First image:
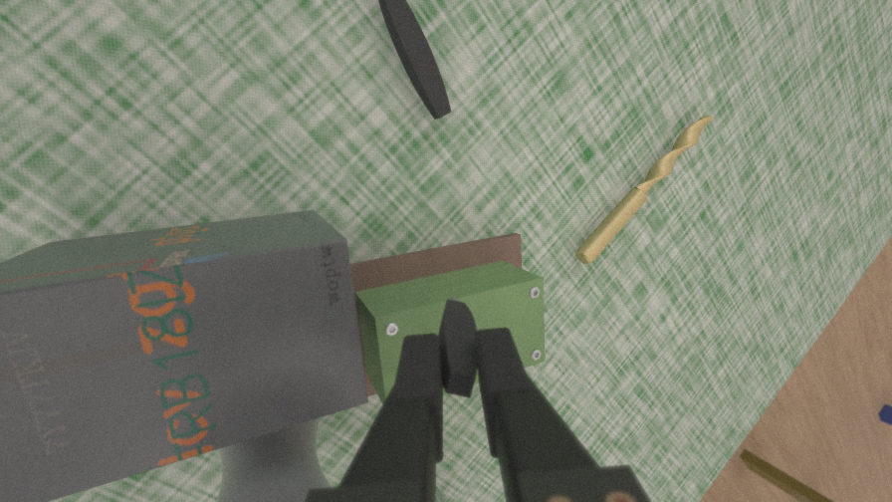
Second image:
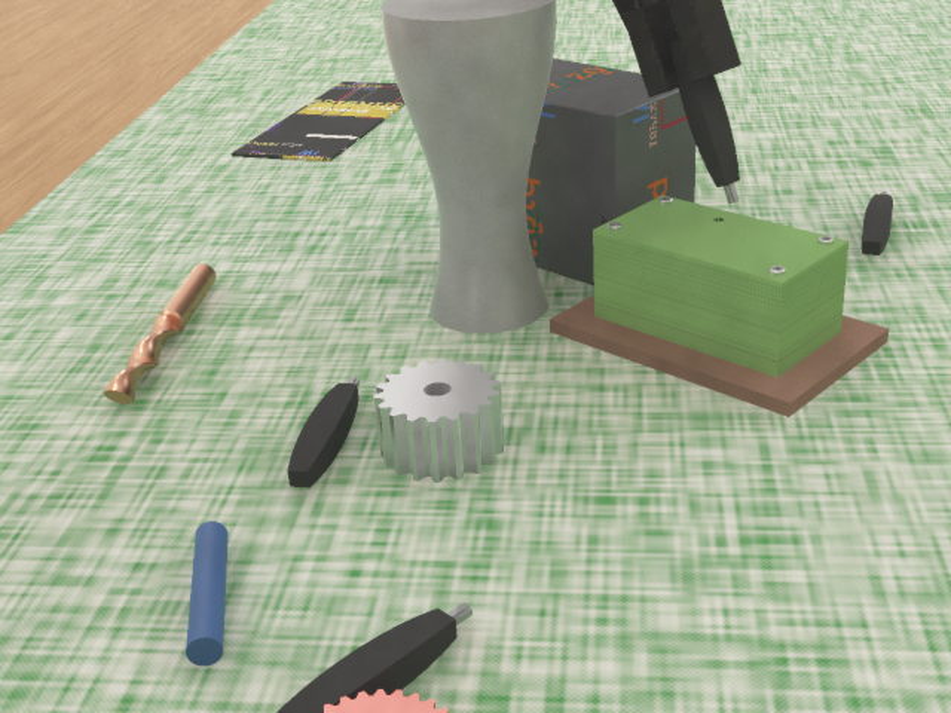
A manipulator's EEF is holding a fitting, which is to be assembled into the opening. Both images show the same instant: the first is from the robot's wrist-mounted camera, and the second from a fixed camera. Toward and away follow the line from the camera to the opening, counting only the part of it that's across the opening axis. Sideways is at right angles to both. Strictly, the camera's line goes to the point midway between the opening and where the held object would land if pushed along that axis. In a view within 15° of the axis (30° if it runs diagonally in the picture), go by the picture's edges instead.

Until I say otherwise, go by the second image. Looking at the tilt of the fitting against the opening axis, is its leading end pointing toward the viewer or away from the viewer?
toward
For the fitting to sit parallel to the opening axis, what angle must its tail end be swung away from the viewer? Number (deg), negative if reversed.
-15
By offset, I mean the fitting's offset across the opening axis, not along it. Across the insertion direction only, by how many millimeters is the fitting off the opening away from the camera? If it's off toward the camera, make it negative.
+8 mm
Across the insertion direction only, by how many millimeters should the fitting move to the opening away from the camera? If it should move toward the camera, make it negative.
-8 mm
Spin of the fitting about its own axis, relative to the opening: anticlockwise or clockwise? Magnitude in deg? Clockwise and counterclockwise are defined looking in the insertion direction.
Can't tell exactly from this view: somewhere between 36° clockwise and 5° clockwise. A closer look or another angle would help.
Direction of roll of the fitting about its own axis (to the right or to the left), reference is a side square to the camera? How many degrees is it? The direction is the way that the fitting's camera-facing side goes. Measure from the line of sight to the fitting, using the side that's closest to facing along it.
Unclear from this view: probably between 11° left and 56° right. I'd look again from closer, or from another side.
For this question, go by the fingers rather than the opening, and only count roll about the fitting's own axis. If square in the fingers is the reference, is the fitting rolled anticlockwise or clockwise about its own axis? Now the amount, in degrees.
Hard to tell from this view: probably between 44° clockwise and 13° clockwise. I'd look again from closer, or from another side.
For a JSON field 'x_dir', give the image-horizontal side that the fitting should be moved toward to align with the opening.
left
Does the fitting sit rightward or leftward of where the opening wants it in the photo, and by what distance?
Rightward, 5 mm
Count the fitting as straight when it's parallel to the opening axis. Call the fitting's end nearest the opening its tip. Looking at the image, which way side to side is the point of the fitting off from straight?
Right
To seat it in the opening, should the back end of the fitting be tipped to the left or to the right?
right
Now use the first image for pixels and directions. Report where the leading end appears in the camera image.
(453, 301)
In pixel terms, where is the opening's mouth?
(450, 320)
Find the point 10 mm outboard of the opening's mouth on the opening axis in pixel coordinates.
(461, 329)
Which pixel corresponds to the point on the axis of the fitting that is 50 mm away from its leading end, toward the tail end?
(458, 365)
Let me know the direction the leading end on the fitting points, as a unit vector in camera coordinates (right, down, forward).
[-0.01, -0.24, 0.97]
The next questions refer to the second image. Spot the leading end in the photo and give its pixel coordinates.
(734, 202)
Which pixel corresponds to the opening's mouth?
(718, 219)
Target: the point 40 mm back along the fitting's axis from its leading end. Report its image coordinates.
(700, 94)
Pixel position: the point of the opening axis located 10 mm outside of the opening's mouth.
(719, 193)
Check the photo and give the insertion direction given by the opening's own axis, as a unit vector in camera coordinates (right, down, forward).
[0.06, 0.88, 0.47]
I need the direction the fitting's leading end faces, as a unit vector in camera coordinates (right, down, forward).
[0.33, 0.93, 0.16]
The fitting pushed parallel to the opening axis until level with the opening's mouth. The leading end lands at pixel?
(733, 211)
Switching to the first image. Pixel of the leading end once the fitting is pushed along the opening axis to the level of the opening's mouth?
(449, 298)
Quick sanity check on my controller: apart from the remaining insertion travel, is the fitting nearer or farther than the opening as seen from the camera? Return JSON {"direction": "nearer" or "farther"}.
{"direction": "nearer"}
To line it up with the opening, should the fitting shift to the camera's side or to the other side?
the other side
